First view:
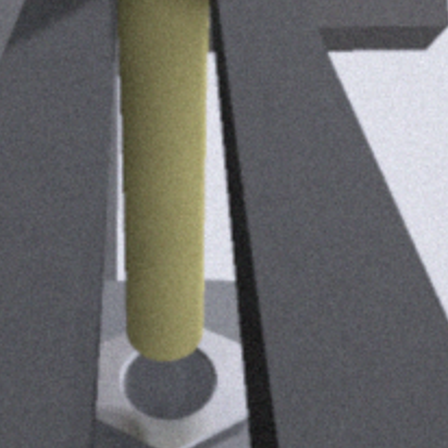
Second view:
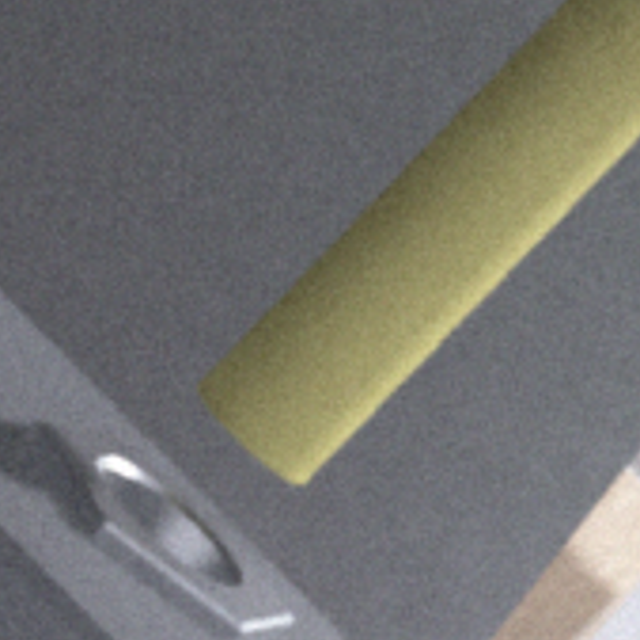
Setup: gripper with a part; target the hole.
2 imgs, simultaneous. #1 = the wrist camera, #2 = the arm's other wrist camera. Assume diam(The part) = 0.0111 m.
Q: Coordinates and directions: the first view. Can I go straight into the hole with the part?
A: Yes. It's lined up and straight, so push it straight in.
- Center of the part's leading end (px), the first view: (164, 329)
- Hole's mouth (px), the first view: (168, 378)
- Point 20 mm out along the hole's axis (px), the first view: (166, 275)
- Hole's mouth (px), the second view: (171, 521)
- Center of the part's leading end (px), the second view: (250, 434)
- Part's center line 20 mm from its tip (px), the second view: (429, 248)
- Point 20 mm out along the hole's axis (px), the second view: (348, 333)
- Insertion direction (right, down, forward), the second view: [-0.69, 0.72, 0.04]
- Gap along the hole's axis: 9.0 mm
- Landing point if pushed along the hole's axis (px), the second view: (171, 518)
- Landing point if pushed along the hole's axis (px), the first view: (165, 374)
